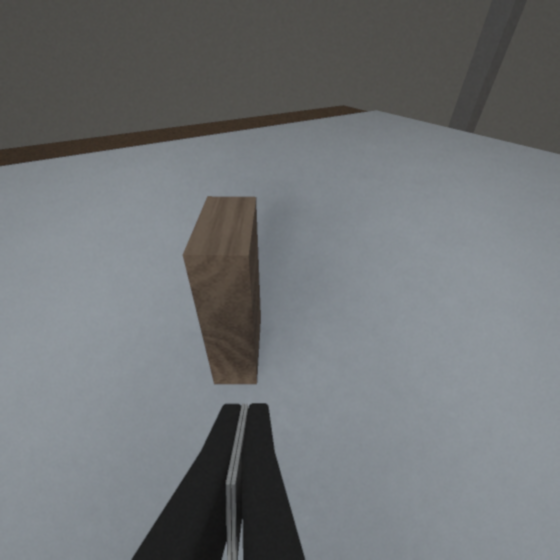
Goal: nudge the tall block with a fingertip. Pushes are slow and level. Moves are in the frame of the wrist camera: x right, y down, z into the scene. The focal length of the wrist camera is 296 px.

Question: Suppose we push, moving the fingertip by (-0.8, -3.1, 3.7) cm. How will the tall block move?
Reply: It slides along with almost no turn.
